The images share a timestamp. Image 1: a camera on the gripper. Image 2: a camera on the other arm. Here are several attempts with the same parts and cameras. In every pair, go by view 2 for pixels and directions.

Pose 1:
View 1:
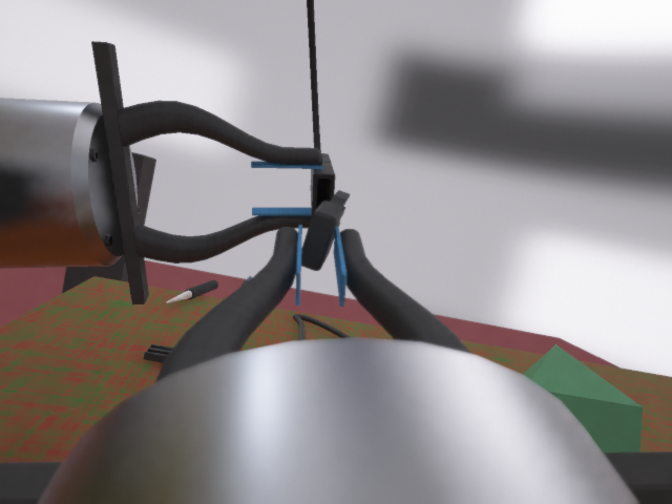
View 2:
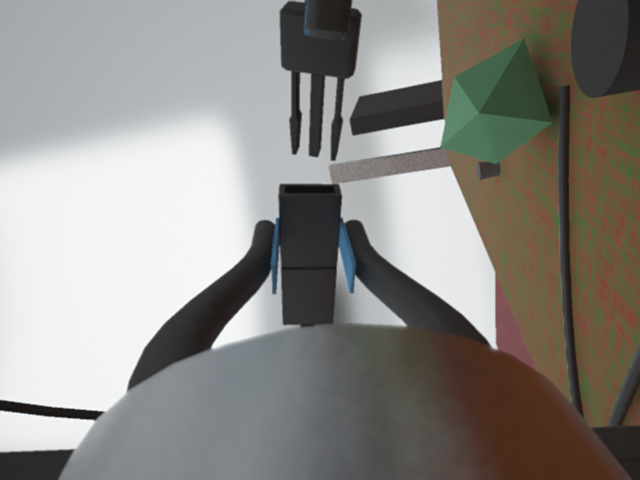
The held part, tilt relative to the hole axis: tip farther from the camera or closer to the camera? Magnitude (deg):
Farther, 14.1°
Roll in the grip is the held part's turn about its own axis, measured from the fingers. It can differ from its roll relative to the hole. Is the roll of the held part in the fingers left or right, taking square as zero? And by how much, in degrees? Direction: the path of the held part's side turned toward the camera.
Left, 14.3°
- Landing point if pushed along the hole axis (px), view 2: (314, 181)

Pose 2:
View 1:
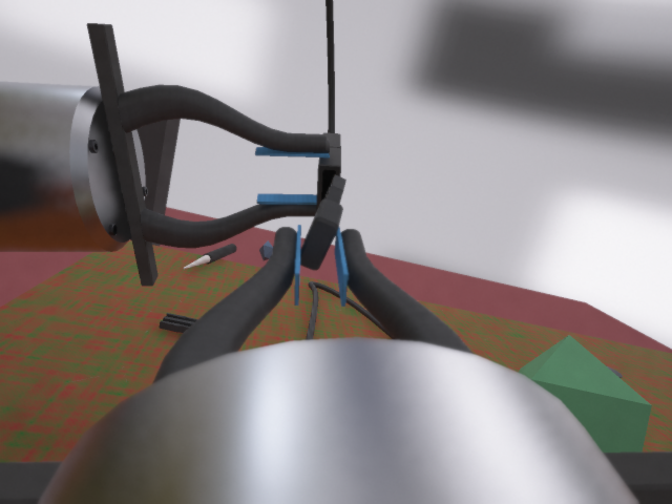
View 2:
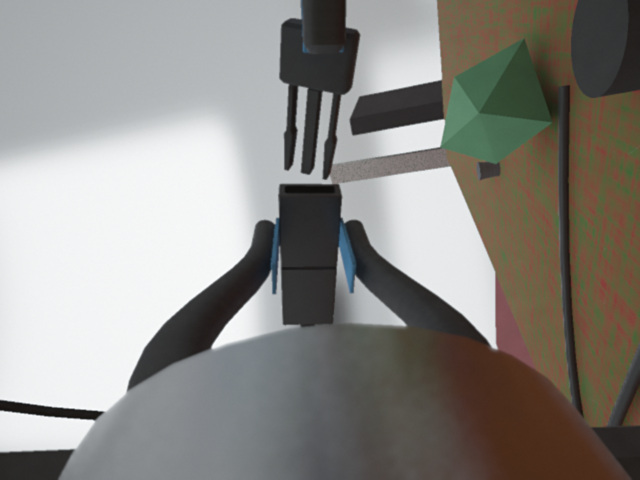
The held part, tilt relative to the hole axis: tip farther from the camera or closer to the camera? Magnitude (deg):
Farther, 6.5°
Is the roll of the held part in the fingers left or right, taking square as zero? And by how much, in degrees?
Left, 18.5°
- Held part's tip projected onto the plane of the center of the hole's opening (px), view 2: (307, 186)

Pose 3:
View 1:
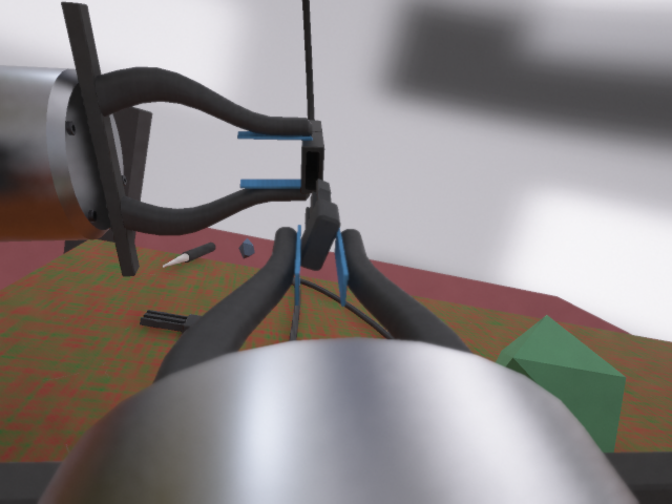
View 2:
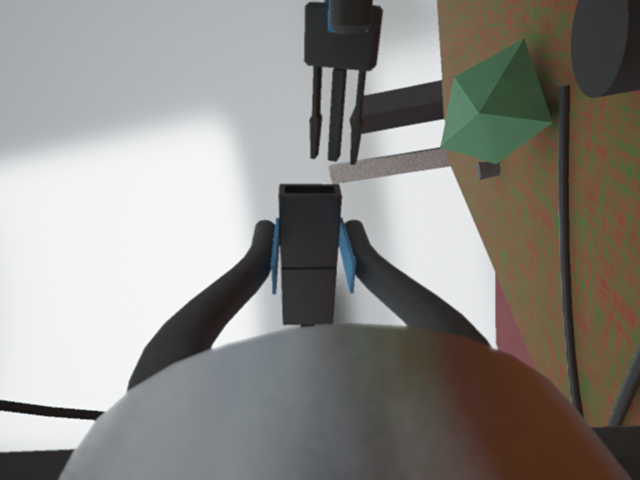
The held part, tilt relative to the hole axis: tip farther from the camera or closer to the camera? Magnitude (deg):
0.0°
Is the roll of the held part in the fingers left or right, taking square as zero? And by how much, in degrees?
Left, 18.5°
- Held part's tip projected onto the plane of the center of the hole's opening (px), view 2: (332, 186)

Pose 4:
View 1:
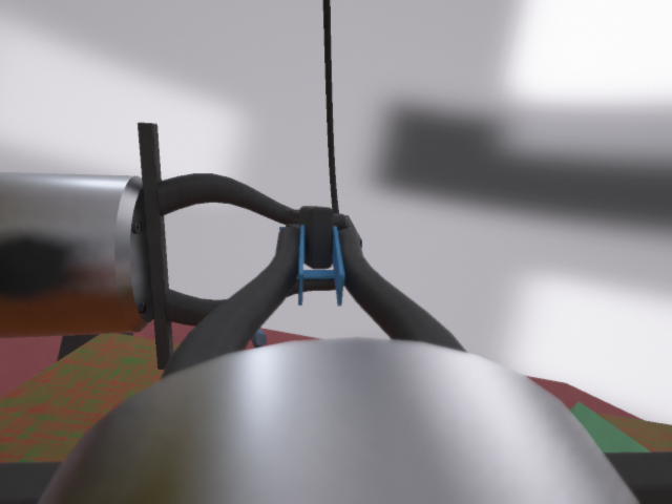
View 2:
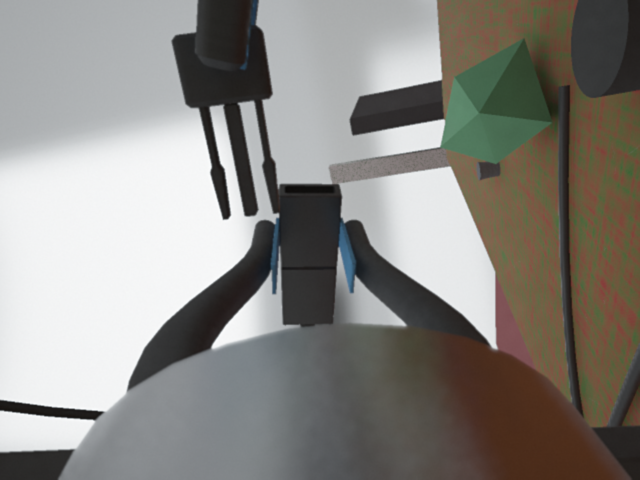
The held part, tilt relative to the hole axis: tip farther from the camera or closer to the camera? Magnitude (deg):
Closer, 15.6°
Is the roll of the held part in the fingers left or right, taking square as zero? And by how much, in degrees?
Right, 1.1°
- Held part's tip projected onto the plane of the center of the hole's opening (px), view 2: (253, 233)

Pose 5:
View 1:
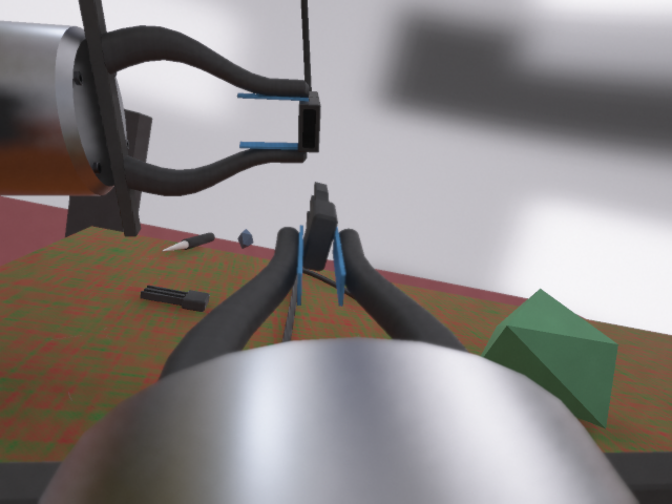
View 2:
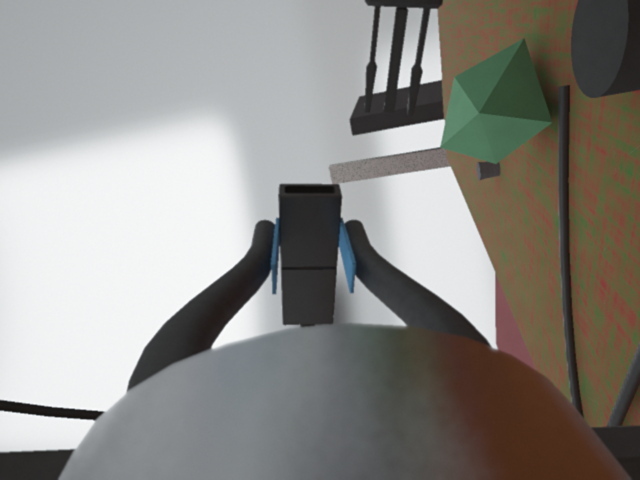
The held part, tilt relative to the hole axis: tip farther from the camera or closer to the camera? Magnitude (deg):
0.0°
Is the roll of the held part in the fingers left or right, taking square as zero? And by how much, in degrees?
Left, 11.9°
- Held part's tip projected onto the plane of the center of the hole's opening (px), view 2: (379, 184)

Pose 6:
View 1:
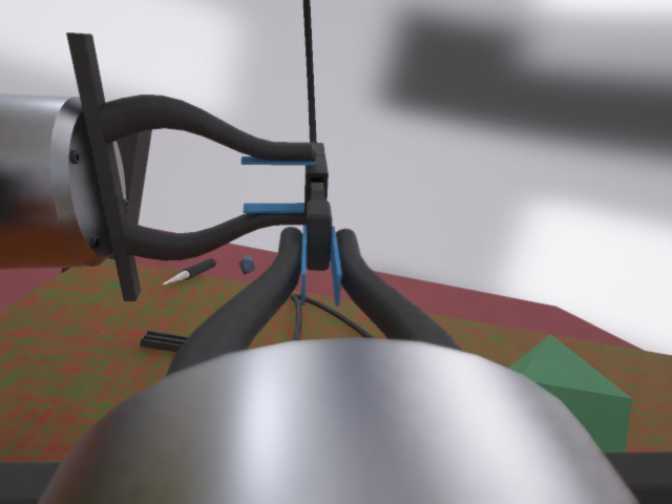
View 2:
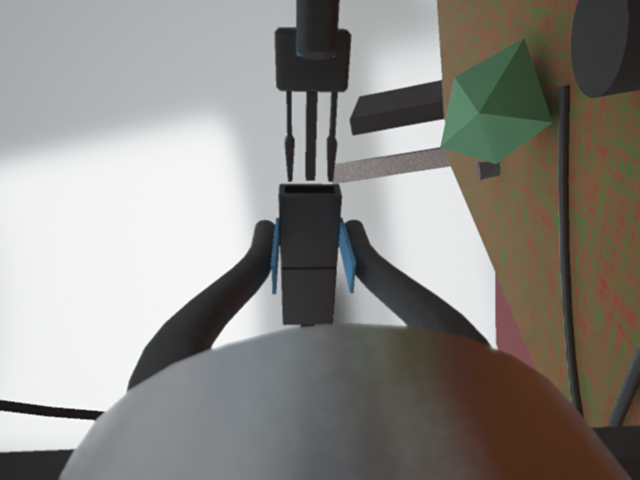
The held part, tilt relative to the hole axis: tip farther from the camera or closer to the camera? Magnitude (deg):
0.0°
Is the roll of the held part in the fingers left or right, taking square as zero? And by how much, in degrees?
0.0°
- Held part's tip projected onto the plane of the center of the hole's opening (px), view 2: (309, 189)
